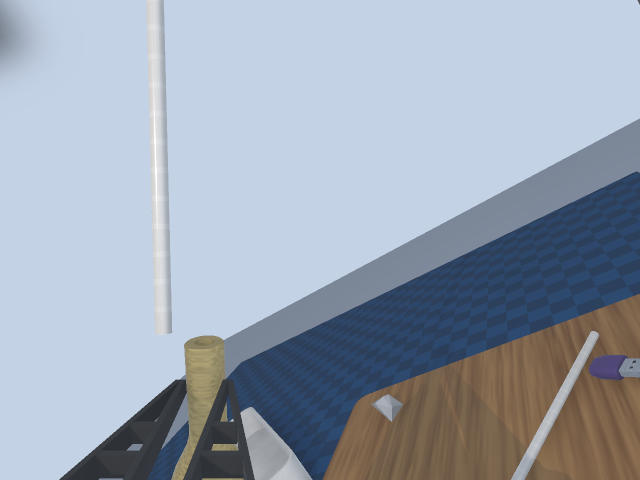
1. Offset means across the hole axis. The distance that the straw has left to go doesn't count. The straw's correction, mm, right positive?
13 mm
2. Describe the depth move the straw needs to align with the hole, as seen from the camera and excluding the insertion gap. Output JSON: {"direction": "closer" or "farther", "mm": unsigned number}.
{"direction": "closer", "mm": 10}
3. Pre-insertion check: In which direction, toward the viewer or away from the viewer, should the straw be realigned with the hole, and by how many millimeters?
Toward the viewer, 10 mm
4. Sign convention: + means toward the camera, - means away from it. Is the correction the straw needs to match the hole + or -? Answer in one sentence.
The correction is +.
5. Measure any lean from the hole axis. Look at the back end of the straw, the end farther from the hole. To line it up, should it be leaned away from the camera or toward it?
Toward it
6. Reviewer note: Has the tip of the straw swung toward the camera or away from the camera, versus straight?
The tip has swung 8° toward the camera.
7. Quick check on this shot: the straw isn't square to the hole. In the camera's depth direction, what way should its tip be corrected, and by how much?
Away from the camera, 8°
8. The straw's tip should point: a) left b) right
b
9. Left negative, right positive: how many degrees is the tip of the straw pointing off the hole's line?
-2°
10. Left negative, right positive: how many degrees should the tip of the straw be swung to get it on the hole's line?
2°
